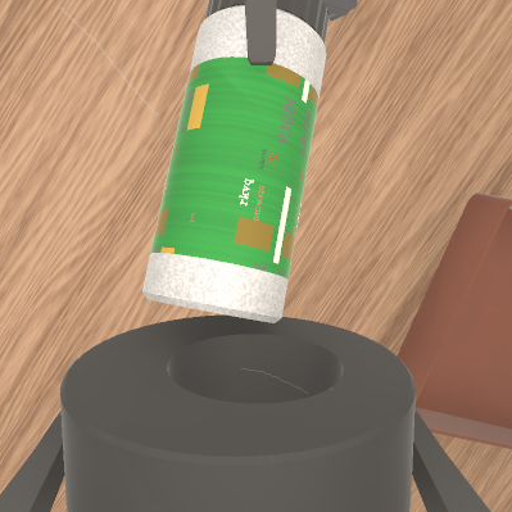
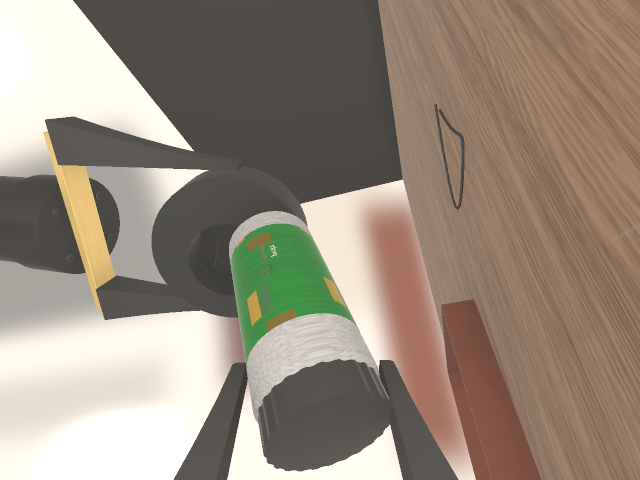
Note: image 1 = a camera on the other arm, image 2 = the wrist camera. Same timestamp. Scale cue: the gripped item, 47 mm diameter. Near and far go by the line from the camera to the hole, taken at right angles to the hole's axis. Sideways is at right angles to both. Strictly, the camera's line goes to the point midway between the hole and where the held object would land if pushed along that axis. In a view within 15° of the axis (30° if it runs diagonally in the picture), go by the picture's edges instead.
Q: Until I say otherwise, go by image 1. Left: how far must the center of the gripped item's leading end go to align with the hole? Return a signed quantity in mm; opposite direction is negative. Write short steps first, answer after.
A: Leading end at [211, 311], hole at [254, 362]
Gap along the axis ≈ 7.1 mm
Pushed straight in, it lands at [211, 331]
Its miss has a component of 42.6 px left
Scale that way ≈ 3.26 px/mm
Offset = 42.6 / 3.26 = 13.1 mm
Final answer: -13.1
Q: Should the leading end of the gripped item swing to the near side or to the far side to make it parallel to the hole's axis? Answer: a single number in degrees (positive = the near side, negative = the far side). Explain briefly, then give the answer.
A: If it were straight, the gripped item would be seen about 74° from end-on
It's seen about 89° from end-on
Its rear end leans 89 - 74 = 15° to the far side, so its leading end points to the near side
Final answer: -15
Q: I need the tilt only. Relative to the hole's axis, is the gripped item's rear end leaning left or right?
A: Right
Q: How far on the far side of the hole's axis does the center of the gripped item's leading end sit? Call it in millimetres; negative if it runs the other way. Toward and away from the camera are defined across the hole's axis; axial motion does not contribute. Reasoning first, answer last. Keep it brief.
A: Image 1: leading end at [211, 311], hole at [254, 362]
Image 2: leading end at [270, 245], hole at [228, 261]
Let g be the gap along the axis, d the offset away from image 1's camera, and s the offset to the right in image 1
s ≈ -13.1 mm
In image 1 it looks 16.4 mm out along the axis: 0.93 g + 0.37 d + 0.02 s = 16.4
In image 2 it looks 17.7 mm across the axis (right is positive): 0.88 d + 0.47 s = 17.7
Solving: g = 7.1 mm, d = 27.1 mm
Final answer: 27.1
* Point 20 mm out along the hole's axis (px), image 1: [254, 291]
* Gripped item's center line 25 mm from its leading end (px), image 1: [225, 238]
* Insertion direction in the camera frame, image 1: [0.01, 0.99, 0.12]
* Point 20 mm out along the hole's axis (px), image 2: [221, 278]
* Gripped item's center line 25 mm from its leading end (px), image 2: [279, 272]
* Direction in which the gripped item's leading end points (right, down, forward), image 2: [-0.28, -0.55, 0.79]
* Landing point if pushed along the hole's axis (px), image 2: [271, 240]
